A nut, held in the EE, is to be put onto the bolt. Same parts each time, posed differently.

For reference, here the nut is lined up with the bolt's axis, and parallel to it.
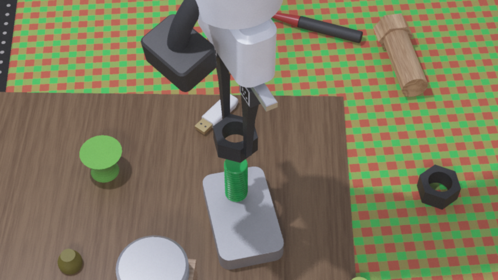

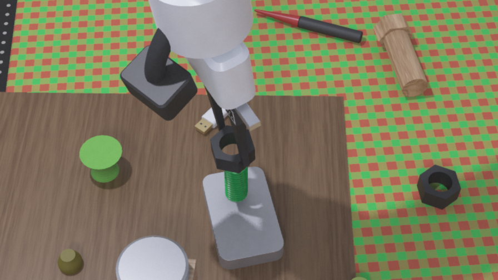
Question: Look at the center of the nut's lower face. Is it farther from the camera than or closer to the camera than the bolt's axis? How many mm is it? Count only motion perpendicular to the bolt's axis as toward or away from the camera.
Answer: 0 mm
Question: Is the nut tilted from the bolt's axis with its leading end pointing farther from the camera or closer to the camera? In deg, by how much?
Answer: Farther, 5°

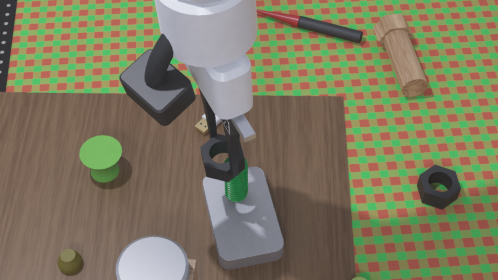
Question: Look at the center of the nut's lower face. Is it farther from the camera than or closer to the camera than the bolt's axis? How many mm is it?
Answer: Closer, 5 mm
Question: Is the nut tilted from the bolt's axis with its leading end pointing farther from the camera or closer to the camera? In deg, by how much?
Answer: Farther, 3°

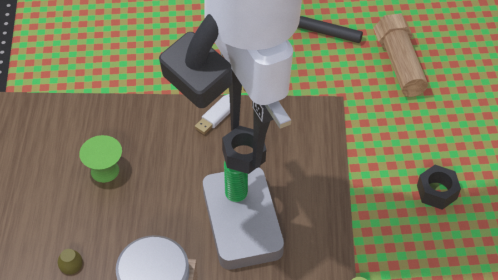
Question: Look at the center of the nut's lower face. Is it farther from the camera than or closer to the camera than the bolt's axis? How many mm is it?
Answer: Farther, 1 mm
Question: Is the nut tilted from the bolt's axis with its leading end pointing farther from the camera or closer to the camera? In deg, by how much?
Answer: Farther, 1°
